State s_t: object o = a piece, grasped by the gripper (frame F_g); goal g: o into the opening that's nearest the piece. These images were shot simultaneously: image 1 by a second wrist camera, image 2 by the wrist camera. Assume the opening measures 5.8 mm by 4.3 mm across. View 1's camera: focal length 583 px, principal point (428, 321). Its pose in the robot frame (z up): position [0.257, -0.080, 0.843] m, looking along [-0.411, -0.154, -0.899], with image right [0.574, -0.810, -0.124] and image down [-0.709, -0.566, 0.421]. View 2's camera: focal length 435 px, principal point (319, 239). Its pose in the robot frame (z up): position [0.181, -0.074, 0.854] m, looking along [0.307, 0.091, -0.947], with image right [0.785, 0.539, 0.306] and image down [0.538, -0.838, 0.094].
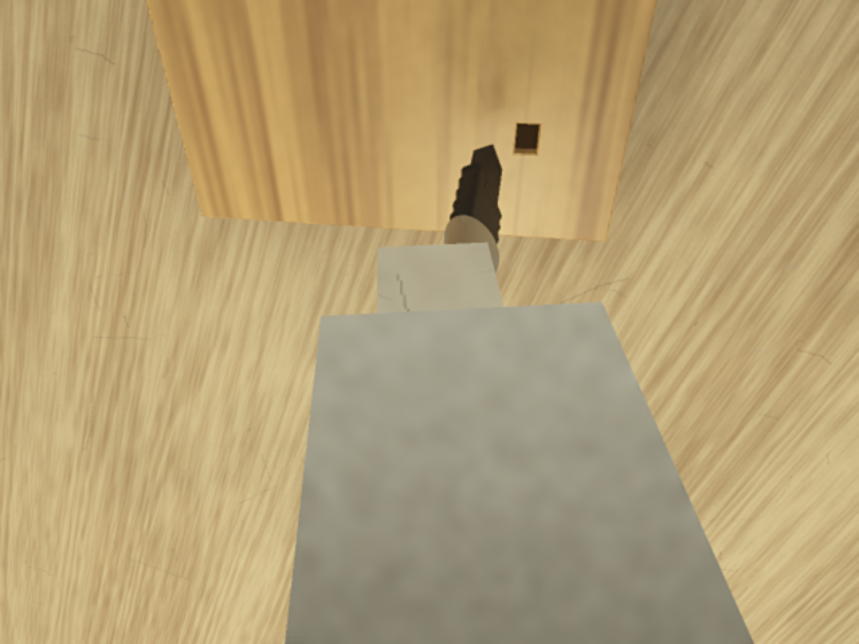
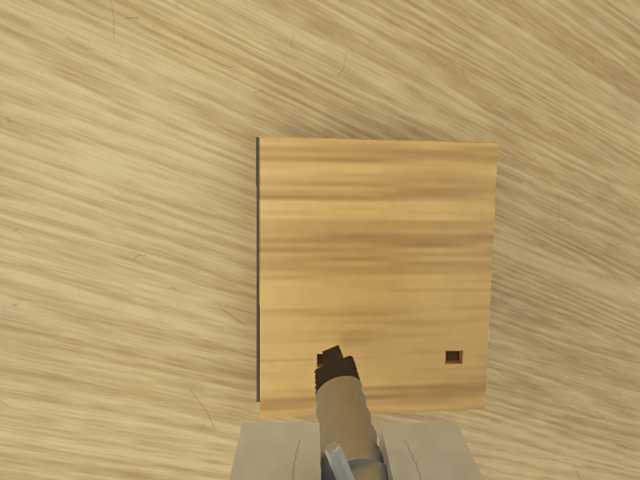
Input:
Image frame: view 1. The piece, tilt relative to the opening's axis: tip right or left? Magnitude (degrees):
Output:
Right, 2°
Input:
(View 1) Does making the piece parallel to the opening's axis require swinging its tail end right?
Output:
Yes
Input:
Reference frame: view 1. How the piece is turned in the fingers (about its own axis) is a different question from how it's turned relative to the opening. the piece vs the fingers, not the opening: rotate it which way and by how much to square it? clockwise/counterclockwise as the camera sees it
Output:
clockwise, 23°
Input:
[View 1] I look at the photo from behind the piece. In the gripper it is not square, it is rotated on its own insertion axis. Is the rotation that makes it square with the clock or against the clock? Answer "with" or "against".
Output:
with
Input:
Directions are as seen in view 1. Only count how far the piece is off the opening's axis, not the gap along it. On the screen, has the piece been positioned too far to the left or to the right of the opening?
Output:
It has been positioned too far to the left.
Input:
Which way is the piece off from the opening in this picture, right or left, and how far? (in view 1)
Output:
Left, 6.8 mm
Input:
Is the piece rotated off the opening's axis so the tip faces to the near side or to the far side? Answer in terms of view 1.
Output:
Near side
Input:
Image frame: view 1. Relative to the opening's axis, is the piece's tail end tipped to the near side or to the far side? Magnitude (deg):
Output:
Far side, 4°
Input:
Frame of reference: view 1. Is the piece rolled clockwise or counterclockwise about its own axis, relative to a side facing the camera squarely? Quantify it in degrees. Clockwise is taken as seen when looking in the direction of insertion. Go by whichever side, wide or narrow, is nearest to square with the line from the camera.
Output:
Counterclockwise, 29°
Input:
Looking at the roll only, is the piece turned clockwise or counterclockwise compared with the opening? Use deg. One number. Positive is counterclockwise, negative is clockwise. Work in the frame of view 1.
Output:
+23
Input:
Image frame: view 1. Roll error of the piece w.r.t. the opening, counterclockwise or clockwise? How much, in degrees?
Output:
Counterclockwise, 23°
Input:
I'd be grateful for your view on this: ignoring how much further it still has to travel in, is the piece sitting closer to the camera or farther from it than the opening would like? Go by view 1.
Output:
closer
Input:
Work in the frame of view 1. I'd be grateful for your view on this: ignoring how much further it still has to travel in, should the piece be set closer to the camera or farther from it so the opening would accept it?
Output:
farther
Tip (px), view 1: (488, 159)
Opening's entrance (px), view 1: (526, 139)
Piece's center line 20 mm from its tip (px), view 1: (477, 220)
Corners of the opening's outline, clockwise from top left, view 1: (516, 123), (540, 124), (536, 154), (514, 153)
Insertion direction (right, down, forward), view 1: [0.13, -0.60, 0.79]
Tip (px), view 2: (332, 353)
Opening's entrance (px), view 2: (326, 360)
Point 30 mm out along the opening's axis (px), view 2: (339, 404)
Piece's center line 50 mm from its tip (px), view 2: (347, 444)
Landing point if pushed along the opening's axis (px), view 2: (327, 339)
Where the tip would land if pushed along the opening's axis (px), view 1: (491, 135)
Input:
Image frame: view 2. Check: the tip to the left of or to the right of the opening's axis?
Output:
Right
